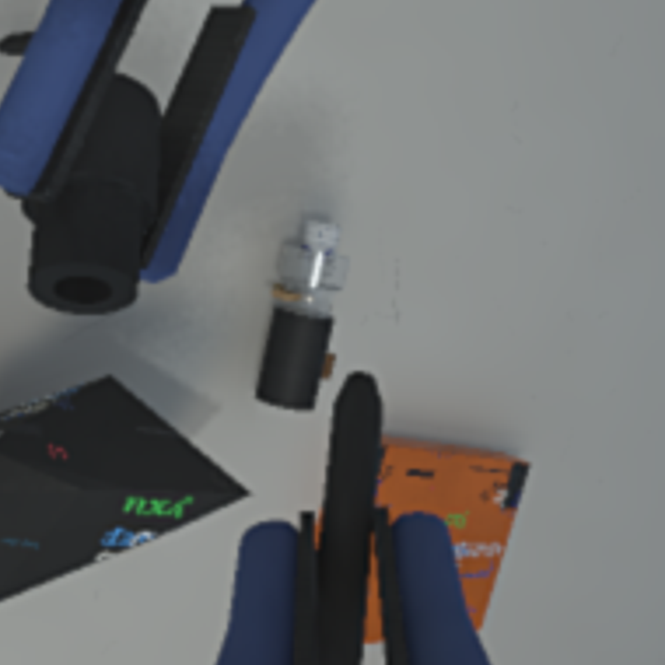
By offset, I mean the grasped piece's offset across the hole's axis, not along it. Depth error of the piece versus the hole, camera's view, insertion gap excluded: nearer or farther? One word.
farther

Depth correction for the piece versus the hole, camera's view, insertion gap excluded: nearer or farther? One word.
nearer

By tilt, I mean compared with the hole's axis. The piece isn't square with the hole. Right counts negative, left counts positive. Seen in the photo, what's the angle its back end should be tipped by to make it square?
-8°

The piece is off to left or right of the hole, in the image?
Right
